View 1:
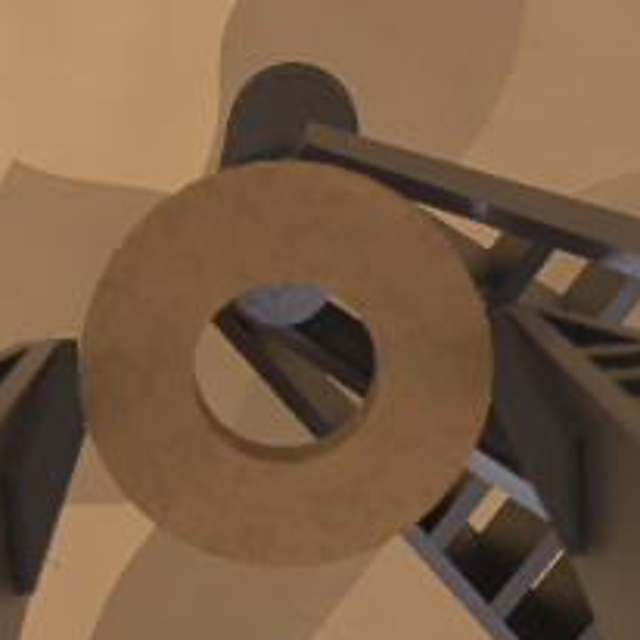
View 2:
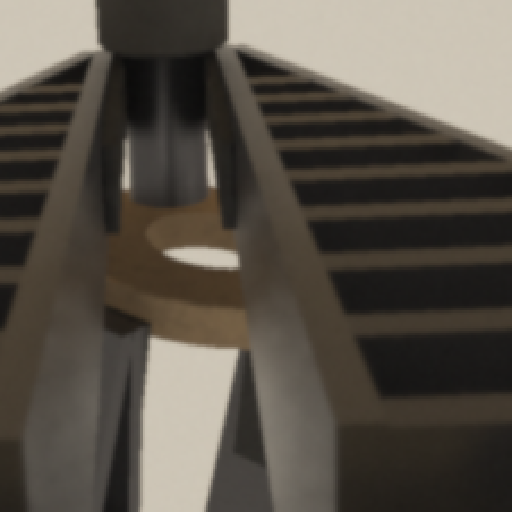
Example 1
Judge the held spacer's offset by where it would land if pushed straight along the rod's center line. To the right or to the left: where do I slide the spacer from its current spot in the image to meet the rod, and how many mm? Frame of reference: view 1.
To the left, 1 mm
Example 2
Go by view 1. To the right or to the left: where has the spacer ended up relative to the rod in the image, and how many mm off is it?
To the right, 1 mm
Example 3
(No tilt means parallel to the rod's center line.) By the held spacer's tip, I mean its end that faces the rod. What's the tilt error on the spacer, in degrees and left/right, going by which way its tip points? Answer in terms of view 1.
2° left
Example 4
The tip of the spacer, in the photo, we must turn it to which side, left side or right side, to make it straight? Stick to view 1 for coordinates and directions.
right
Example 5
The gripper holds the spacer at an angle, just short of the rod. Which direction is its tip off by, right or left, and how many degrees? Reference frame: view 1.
Left, 2 degrees
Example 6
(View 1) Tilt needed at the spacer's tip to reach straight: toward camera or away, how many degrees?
Toward, 7°
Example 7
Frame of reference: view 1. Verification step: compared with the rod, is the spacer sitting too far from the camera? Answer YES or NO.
YES
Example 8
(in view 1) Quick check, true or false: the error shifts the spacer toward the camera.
False
